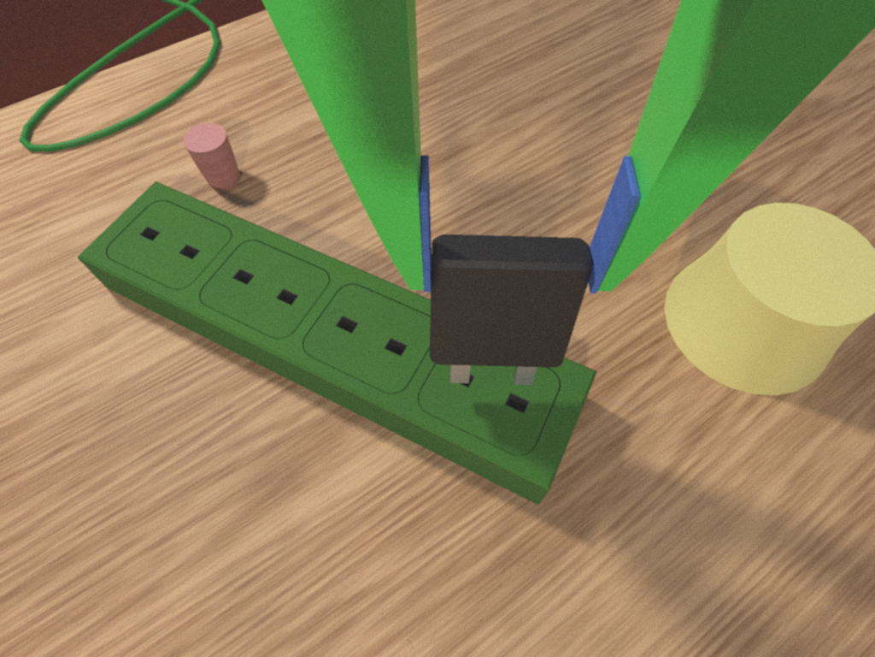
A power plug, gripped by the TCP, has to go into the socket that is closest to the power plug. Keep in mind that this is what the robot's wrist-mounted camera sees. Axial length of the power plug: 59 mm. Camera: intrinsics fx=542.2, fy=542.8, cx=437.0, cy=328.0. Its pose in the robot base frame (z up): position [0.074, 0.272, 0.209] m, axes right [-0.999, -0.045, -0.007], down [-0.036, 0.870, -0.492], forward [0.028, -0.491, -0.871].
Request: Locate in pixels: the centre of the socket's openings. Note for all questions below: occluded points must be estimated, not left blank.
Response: [489, 390]

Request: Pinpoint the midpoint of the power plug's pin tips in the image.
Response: [490, 380]

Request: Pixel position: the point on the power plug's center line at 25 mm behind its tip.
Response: [498, 332]

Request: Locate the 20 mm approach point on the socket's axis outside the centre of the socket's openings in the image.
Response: [494, 366]

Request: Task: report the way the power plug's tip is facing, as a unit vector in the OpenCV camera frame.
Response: [-0.03, 0.67, 0.74]

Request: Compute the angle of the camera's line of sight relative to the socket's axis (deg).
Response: 23

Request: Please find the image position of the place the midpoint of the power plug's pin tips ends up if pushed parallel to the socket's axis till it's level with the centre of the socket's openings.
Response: [488, 392]

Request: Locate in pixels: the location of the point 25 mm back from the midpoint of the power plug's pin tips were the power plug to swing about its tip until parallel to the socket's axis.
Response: [497, 347]

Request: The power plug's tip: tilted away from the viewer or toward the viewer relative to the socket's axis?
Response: Toward

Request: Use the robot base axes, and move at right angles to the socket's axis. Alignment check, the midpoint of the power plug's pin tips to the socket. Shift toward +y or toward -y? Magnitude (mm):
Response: 0.8 mm -y

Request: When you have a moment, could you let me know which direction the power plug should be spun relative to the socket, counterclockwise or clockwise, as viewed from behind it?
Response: Clockwise

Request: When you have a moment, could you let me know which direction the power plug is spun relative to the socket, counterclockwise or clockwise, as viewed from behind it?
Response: Counterclockwise

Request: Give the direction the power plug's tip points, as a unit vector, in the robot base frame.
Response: [0.02, 0.22, -0.98]

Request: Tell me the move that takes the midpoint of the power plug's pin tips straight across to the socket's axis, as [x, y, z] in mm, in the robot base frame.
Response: [-0.4, -0.8, 0.0]

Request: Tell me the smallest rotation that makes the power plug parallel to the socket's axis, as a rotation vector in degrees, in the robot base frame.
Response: [-13, 1, 0]
